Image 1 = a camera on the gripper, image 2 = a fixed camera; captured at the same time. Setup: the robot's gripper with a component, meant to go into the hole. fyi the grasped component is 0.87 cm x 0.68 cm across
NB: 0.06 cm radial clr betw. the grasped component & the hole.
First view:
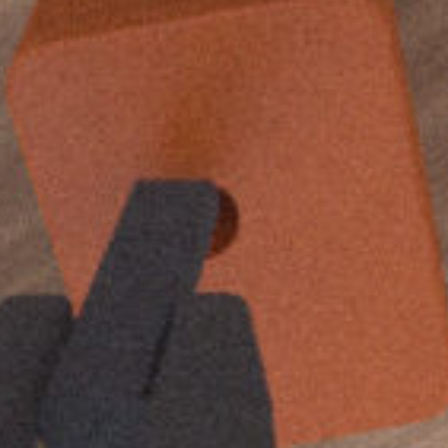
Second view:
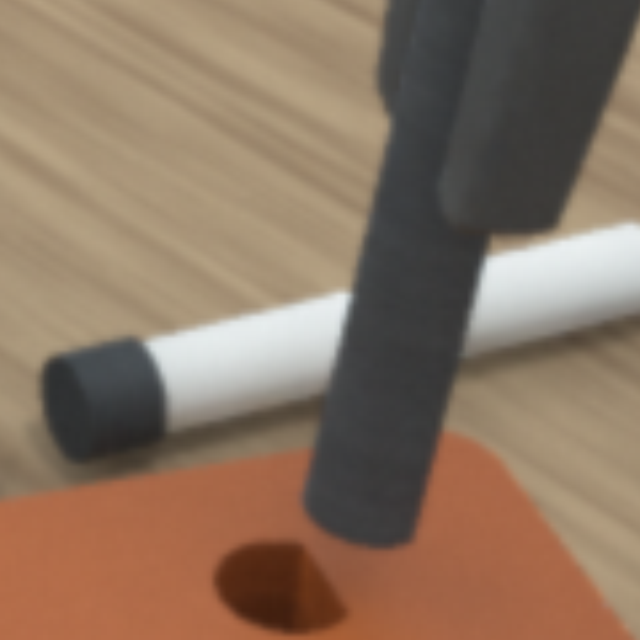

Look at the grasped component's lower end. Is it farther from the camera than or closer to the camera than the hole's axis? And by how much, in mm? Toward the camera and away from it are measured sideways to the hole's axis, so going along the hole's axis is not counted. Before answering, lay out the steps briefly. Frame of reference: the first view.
The first view: tip at (175, 202), hole at (191, 220)
The second view: tip at (363, 512), hole at (285, 586)
Let g be the gap along the axis, d the offset away from the first view's camera, and s the offset to the right in the first view
s ≈ -1.8 mm
In the first view it looks -1.5 mm out along the axis: 0.5 g + 0.87 d + 0.01 s = -1.5
In the second view it looks 5.7 mm out along the axis: 0.77 g - 0.09 d - 0.63 s = 5.7
Solving: g = 5.4 mm, d = -4.8 mm
Answer: 4.8 mm closer
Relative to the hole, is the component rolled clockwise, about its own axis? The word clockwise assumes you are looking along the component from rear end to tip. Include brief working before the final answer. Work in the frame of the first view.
Across its tip, its midline runs from (130, 203) to (219, 202)
Matched to the hole, that would run from (131, 209) to (218, 195)
So it's rolled about 9° clockwise
Answer: Yes
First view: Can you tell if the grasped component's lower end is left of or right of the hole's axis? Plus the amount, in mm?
1.8 mm left
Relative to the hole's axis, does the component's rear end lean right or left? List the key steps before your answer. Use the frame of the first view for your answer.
Tip at (175, 202)
30 mm back along its center line: (122, 350)
If it were straight, that would be at (148, 384)
The difference has a component of 30.1 px left
At about 12.68 px/mm, that's 30.1 / 12.68 = 2.4 mm
Its rear end leans asin(2.4 / 30) = 5° that way, so its tip points right
Answer: Left
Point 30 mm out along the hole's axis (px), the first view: (168, 396)
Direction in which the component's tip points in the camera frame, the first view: [-0.01, -0.36, 0.93]
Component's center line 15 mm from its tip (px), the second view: (410, 326)
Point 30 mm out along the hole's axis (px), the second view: (336, 223)
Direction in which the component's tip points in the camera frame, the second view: [-0.15, 0.88, 0.45]
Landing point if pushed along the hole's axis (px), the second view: (354, 573)
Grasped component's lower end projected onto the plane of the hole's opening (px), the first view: (178, 176)
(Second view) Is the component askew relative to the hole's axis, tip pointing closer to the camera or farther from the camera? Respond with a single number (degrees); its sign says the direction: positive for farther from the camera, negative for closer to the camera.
-5
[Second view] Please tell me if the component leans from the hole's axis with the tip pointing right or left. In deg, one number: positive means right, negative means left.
-5
